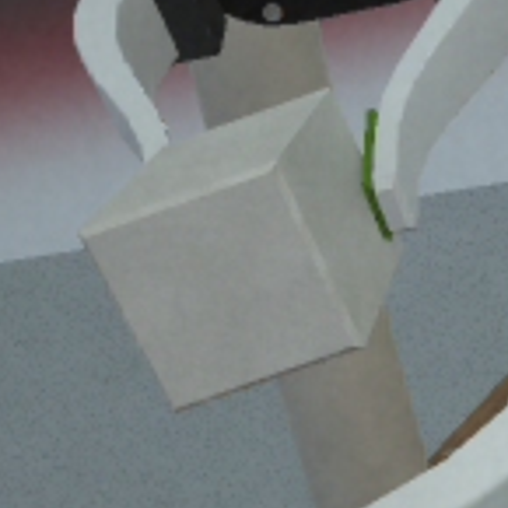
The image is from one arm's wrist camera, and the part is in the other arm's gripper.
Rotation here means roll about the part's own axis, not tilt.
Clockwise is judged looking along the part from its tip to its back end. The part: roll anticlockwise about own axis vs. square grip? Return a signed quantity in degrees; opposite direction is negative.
8

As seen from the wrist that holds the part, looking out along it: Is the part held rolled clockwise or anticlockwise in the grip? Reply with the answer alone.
clockwise

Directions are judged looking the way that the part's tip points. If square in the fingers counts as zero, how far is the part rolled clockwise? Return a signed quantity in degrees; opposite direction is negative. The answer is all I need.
8

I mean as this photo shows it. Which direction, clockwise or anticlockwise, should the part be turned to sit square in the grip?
clockwise
